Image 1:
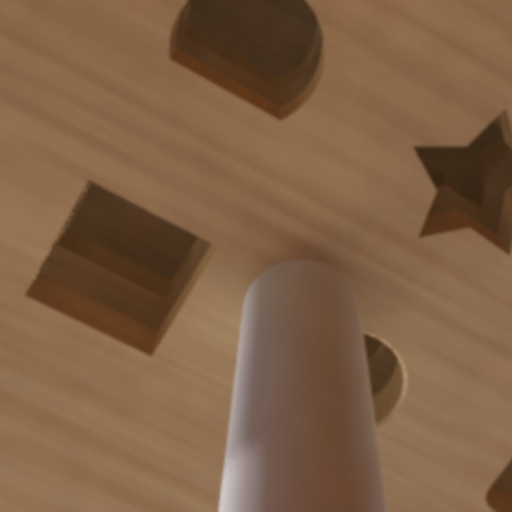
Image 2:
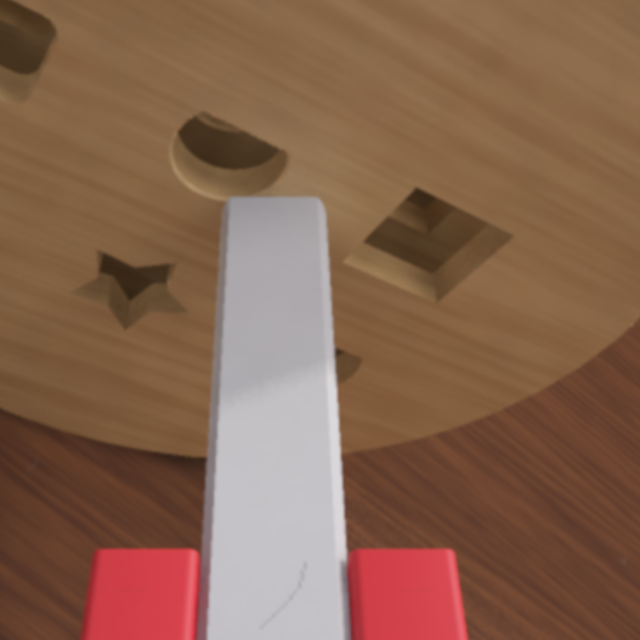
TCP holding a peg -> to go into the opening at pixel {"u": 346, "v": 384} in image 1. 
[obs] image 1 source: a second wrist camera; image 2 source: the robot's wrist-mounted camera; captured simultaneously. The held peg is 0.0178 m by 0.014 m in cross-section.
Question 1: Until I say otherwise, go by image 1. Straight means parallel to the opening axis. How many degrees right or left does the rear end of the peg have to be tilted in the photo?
2° right.
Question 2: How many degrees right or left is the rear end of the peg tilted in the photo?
2° left.
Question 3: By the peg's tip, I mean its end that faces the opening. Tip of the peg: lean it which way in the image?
Left
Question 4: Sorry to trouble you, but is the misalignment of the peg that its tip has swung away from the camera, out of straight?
No
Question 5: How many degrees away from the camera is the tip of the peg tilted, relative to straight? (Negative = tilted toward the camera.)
-2°
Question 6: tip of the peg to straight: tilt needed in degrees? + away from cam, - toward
+2°
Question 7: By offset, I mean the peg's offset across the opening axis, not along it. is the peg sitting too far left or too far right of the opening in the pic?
too far left
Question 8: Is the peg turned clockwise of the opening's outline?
No.
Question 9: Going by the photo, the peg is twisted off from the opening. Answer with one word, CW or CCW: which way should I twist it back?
CW
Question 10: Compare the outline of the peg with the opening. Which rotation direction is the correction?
Clockwise
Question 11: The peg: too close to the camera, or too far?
Too close
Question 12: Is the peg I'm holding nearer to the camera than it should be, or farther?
It's nearer than it should be.
